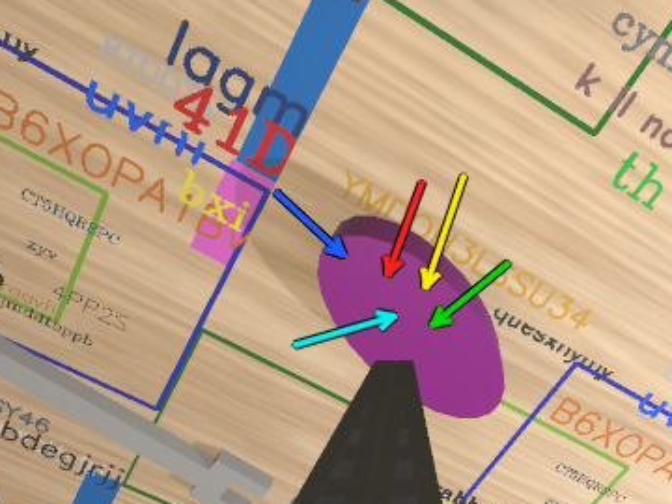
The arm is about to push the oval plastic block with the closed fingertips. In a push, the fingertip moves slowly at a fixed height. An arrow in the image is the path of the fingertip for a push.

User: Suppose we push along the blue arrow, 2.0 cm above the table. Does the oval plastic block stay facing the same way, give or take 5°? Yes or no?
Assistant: Yes
